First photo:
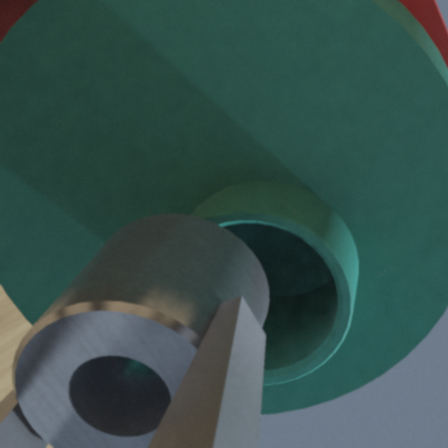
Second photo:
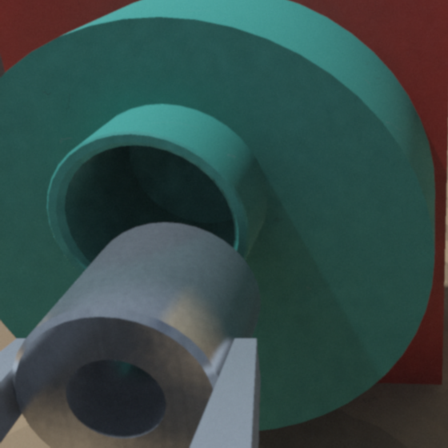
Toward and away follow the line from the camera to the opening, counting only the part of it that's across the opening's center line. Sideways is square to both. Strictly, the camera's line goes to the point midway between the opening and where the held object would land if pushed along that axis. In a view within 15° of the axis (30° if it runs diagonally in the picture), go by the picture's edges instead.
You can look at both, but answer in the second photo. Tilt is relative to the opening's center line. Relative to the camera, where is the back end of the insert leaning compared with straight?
Toward the camera
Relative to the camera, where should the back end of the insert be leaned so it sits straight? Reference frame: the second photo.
Away from the camera
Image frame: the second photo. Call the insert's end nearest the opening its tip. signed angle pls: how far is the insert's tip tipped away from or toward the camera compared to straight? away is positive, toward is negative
+3°
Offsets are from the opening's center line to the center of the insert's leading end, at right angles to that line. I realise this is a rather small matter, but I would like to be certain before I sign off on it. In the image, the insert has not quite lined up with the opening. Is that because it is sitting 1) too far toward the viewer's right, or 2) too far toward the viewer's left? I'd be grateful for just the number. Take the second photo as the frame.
1
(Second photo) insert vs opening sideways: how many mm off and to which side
11.3 mm, right
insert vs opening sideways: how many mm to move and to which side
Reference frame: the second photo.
11.3 mm, left
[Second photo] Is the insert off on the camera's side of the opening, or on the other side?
the other side
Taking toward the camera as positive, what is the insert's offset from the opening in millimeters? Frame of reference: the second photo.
-4.3 mm
